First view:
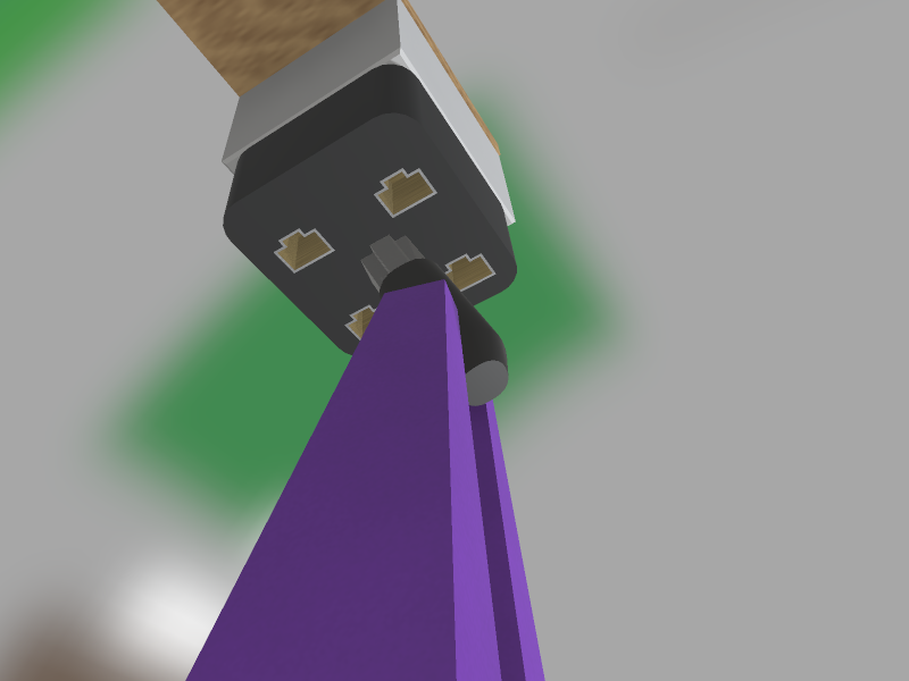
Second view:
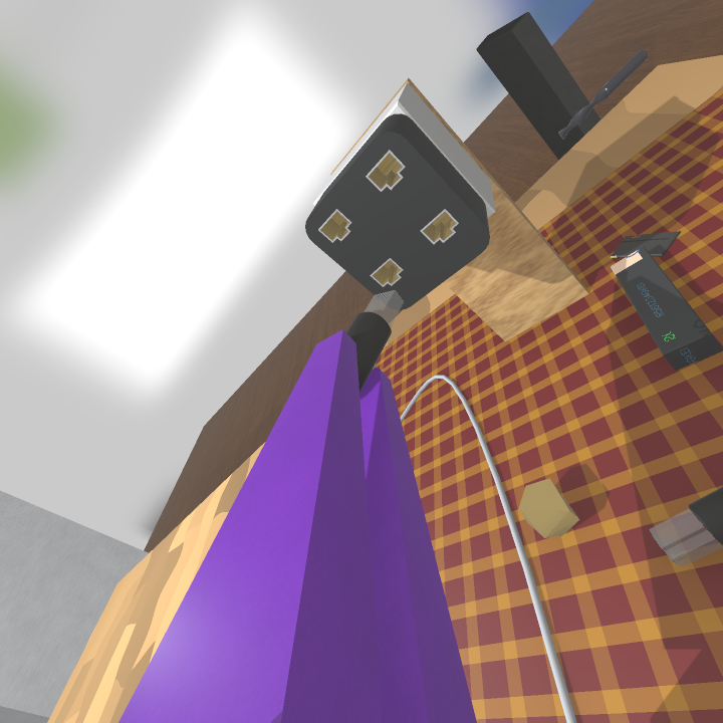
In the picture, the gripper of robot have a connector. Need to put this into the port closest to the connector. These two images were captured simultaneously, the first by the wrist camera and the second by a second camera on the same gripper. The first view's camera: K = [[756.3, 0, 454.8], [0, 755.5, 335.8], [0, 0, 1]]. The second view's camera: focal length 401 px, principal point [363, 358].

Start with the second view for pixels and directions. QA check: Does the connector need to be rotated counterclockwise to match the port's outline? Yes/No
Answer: Yes
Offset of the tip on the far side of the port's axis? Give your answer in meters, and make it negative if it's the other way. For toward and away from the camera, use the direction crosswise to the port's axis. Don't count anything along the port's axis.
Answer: -0.0037
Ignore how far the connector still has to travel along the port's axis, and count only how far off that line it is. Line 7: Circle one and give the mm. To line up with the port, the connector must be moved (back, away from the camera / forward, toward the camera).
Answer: Back, away from the camera, 3.7 mm
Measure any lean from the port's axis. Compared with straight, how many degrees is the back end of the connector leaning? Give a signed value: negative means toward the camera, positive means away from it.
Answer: +15.5°
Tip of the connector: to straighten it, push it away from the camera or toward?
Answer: Away
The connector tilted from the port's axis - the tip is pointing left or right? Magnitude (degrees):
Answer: 13.8° right
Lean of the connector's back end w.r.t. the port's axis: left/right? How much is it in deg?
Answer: 13.8° left
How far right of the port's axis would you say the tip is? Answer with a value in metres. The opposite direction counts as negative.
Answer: +0.0036
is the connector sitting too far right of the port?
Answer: yes
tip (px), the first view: [388, 258]
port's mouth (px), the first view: [405, 193]
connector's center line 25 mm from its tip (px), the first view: [430, 313]
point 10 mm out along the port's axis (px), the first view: [407, 216]
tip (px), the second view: [389, 297]
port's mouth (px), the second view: [386, 272]
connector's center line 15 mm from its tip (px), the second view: [373, 324]
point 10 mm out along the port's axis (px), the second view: [383, 284]
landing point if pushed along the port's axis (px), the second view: [395, 267]
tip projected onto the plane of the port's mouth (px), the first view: [386, 200]
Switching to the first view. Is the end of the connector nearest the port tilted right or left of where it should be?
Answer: left
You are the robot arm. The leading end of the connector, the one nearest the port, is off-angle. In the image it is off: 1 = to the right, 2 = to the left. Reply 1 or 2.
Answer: 2
